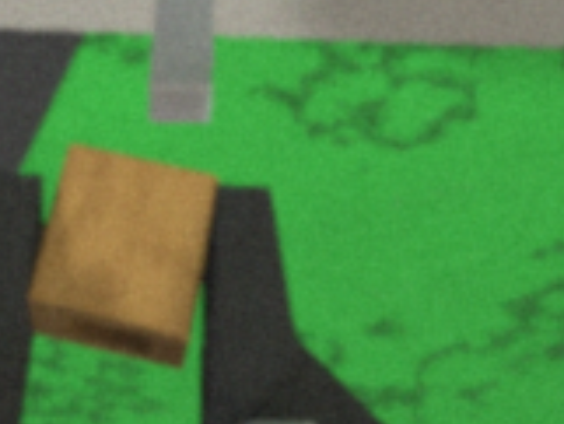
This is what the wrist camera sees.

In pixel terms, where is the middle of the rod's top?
(180,107)

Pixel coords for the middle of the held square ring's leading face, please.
(143,183)

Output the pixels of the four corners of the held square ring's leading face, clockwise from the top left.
(69,141), (220,175), (210,222), (74,191)

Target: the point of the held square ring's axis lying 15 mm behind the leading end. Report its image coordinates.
(107,334)

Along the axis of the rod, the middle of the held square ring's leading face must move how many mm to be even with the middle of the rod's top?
10.4 mm

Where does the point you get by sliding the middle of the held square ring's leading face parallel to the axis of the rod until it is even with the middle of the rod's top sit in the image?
(149,102)

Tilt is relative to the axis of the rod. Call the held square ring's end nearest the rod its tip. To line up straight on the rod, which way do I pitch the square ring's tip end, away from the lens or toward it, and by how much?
Away from the lens, 13°

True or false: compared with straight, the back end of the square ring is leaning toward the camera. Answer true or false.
false

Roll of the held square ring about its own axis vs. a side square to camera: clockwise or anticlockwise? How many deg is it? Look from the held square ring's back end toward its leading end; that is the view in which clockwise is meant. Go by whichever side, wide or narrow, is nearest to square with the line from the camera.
anticlockwise, 3°

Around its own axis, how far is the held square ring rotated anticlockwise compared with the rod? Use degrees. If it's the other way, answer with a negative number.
-3

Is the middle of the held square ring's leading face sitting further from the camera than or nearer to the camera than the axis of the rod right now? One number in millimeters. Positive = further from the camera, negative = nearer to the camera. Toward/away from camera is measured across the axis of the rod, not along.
-0.6

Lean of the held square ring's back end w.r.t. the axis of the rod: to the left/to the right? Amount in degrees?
left, 9°
